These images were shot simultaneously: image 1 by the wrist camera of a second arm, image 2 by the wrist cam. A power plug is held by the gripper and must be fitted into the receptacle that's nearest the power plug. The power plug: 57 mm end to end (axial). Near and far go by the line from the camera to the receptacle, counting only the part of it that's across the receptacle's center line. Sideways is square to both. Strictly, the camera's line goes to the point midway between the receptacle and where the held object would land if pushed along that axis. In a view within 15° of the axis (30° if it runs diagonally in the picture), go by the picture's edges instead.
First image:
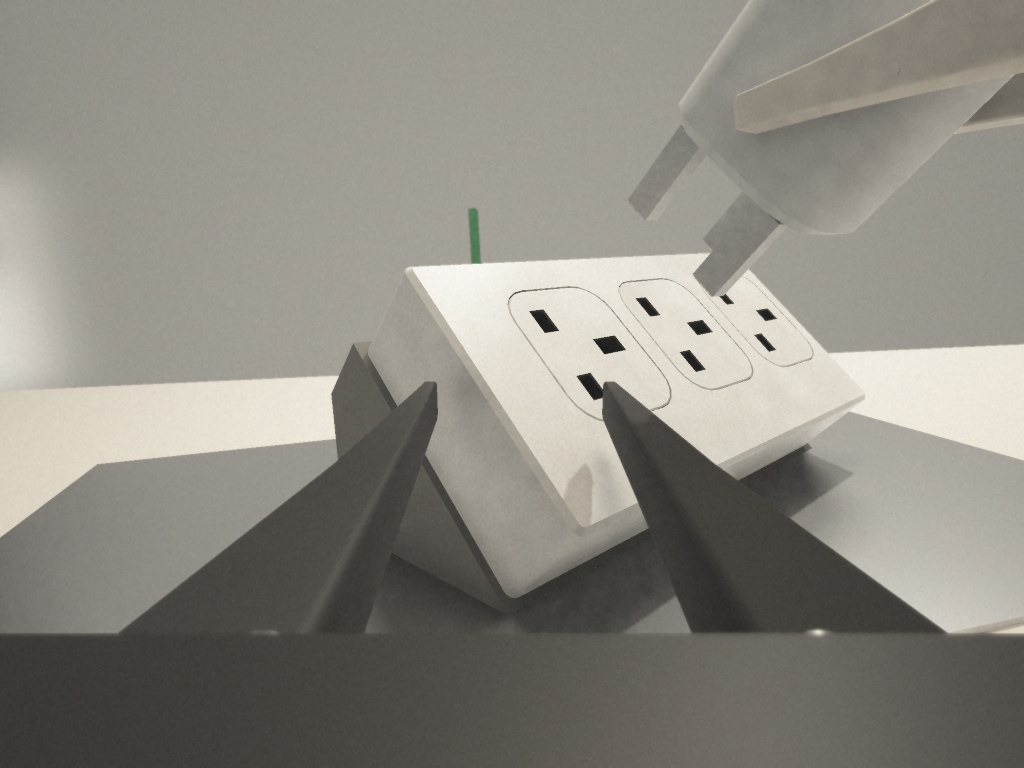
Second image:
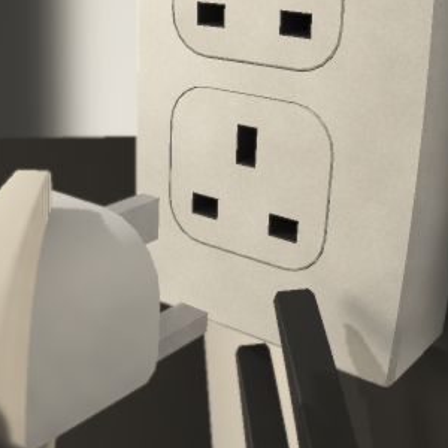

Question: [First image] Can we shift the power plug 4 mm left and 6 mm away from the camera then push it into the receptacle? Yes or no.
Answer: Yes. It's already straight, so go ahead.
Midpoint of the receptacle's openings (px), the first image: (591, 348)
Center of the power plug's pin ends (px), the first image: (697, 247)
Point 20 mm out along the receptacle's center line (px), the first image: (635, 293)
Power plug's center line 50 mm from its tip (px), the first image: (893, 14)
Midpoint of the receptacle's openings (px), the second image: (244, 177)
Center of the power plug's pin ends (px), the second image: (151, 252)
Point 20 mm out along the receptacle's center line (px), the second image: (191, 198)
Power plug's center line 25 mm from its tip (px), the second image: (54, 295)
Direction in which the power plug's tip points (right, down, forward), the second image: [0.66, -0.29, 0.69]
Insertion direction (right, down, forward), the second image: [0.66, -0.29, 0.69]
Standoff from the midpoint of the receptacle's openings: 41 mm
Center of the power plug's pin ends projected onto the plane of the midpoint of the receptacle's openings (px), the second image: (267, 200)
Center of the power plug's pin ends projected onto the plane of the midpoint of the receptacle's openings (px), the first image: (596, 369)
